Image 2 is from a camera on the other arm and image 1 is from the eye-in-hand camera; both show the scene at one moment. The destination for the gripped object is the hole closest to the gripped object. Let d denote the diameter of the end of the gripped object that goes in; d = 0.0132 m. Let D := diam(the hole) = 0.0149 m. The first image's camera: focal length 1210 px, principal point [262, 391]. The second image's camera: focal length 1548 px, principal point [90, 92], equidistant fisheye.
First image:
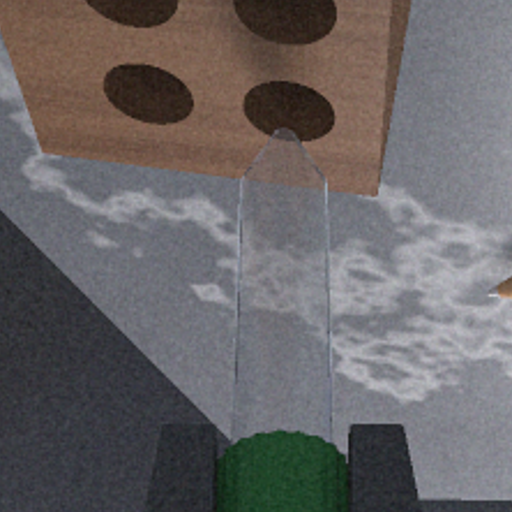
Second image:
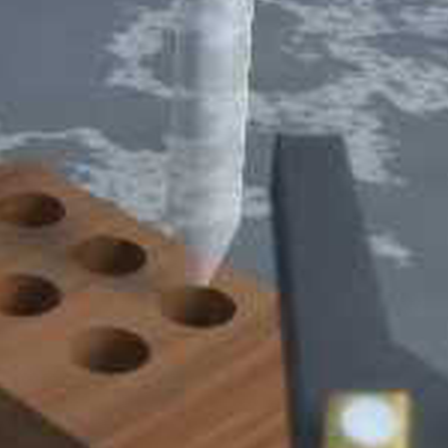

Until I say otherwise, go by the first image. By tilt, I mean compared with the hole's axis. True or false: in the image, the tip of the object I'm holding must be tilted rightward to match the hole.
True
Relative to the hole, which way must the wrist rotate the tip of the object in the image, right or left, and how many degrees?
Right, 8.2 degrees
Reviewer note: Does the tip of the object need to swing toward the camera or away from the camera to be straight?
The tip needs to swing 13.7° toward the camera.
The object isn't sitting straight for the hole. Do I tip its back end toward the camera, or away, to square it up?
Away
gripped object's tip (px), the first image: [283, 135]
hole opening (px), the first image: [288, 112]
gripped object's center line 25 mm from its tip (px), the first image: [283, 252]
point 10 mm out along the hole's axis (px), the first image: [277, 164]
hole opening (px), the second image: [196, 305]
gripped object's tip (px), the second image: [198, 284]
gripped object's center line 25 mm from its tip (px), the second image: [206, 151]
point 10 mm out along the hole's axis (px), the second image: [201, 259]
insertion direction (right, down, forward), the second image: [-0.07, 0.91, 0.42]
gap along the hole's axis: 4.6 mm
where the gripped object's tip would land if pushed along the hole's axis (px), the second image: [196, 305]
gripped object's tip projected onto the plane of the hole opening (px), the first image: [288, 112]
